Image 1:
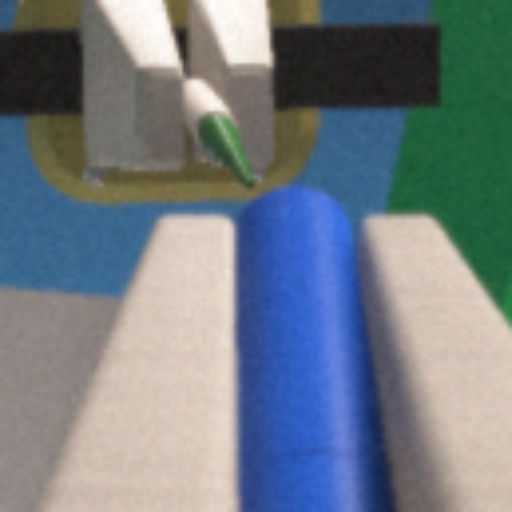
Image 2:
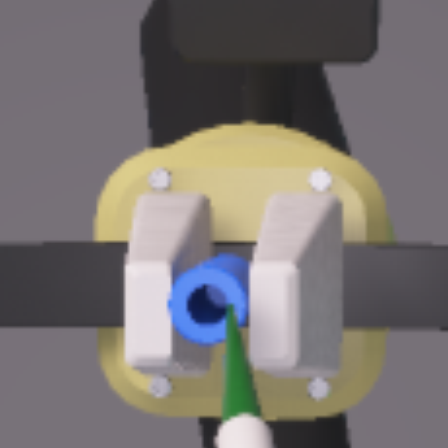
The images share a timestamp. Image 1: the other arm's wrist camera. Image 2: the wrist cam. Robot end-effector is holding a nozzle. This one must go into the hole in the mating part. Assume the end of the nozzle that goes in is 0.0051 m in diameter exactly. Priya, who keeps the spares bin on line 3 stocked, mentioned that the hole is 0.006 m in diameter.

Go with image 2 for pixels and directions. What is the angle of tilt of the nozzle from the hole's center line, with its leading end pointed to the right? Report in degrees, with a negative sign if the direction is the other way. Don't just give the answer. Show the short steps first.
Leading end at [230, 307]
30 mm back along its center line: [239, 393]
If it were straight, that would be at [217, 324]
The difference has a component of 22.5 px to the right
At about 8.62 px/mm, that's 22.5 / 8.62 = 2.6 mm
Its rear end leans asin(2.6 / 30) = 5° that way, so its leading end points to the left
Answer: -5
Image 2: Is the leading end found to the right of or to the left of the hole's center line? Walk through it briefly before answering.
Leading end at [230, 307], hole at [207, 305]
Gap along the axis ≈ 11.2 mm
Pushed straight in, it lands at [235, 301]
Its miss has a component of 27.6 px to the right
Scale that way ≈ 6.94 px/mm
Offset = 27.6 / 6.94 = 4.0 mm
Answer: right
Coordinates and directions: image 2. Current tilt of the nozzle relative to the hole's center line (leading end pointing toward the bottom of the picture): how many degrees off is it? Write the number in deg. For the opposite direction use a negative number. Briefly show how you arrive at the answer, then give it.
Leading end at [230, 307]
30 mm back along its center line: [239, 393]
If it were straight, that would be at [217, 324]
The difference has a component of 69.3 px toward the bottom of the picture
At about 8.58 px/mm, that's 69.3 / 8.58 = 8.1 mm
Its rear end leans asin(8.1 / 30) = 16° that way, so its leading end points toward the top of the picture
Answer: -16
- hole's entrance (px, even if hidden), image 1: [292, 238]
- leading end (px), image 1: [249, 184]
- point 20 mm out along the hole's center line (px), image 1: [285, 155]
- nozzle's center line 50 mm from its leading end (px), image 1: [212, 126]
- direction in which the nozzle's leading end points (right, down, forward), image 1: [0.10, 0.20, -0.98]
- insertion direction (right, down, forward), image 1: [0.01, 0.45, -0.89]
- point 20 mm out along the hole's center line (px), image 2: [196, 315]
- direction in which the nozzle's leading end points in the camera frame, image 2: [0.00, -0.45, 0.89]
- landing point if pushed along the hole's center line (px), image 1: [251, 233]
